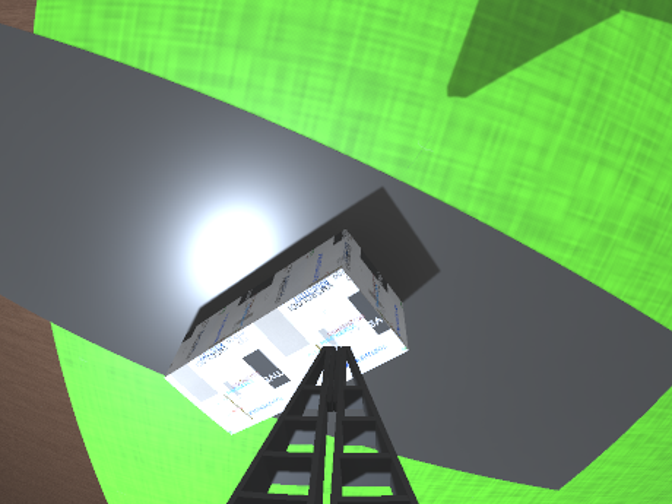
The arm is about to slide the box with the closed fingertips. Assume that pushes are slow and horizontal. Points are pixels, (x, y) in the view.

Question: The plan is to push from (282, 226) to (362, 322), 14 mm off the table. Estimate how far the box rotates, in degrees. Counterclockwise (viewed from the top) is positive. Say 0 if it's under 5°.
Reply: -37
